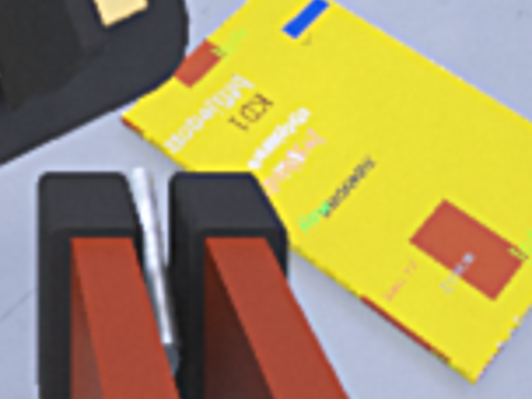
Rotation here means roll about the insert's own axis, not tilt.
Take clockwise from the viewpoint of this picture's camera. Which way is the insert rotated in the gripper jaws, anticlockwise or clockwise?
clockwise

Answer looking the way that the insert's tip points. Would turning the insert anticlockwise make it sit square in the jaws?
yes

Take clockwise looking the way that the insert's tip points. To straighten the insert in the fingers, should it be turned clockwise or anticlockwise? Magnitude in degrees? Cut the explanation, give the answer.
anticlockwise, 20°
